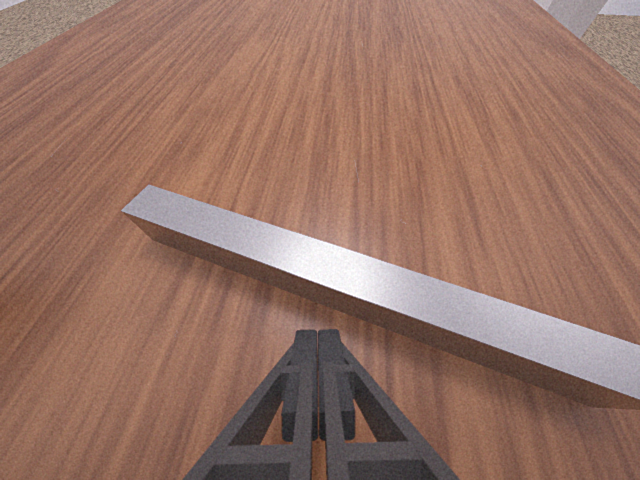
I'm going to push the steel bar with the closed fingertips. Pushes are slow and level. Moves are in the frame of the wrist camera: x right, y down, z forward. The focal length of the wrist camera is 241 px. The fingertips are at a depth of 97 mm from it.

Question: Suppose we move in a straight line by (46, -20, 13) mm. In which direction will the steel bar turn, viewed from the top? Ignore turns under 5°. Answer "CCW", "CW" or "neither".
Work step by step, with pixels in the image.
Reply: The push goes from (317, 339) to (419, 283).
In the image, it goes mostly right.
The center of mass is at (341, 281).
The push's line passes below the center of mass.
Pushing right, below the center of mass, turns it counterclockwise.
Answer: CCW
